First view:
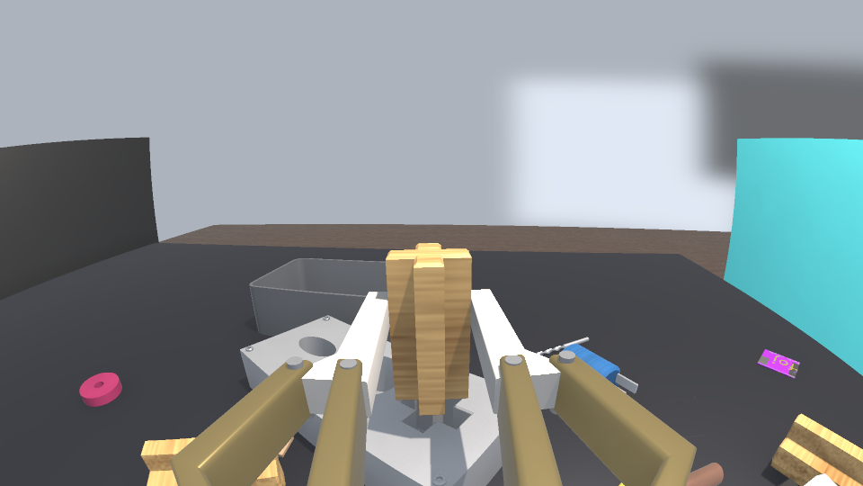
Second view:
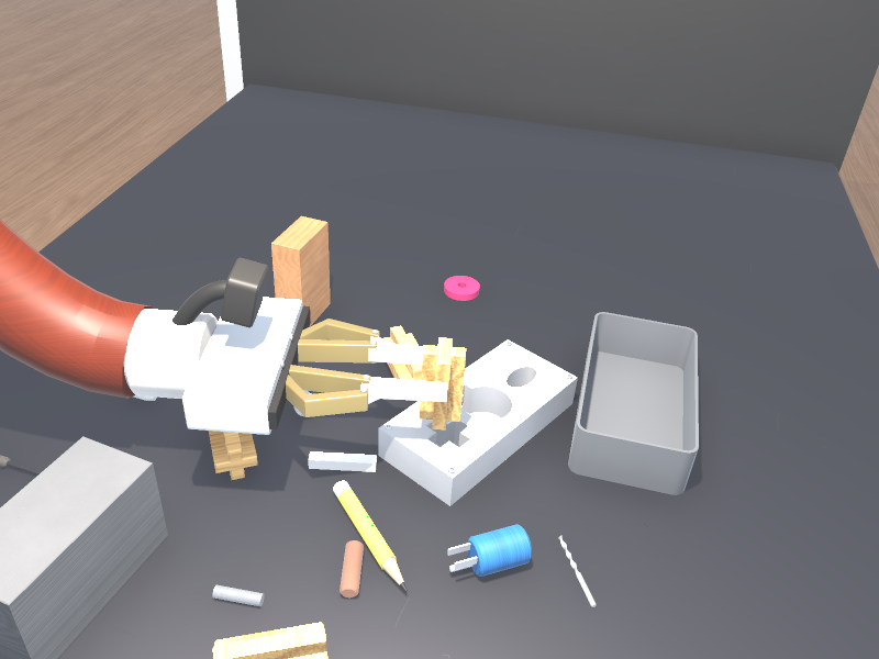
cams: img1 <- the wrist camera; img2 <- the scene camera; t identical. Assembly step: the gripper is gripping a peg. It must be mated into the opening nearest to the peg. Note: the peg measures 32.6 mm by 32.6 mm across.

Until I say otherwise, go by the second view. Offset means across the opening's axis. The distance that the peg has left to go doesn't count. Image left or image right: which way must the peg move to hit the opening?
Image right
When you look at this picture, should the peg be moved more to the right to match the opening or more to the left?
right
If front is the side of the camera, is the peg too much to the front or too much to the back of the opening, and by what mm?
Too much to the back, 1.3 mm.
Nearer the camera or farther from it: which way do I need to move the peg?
Nearer the camera.
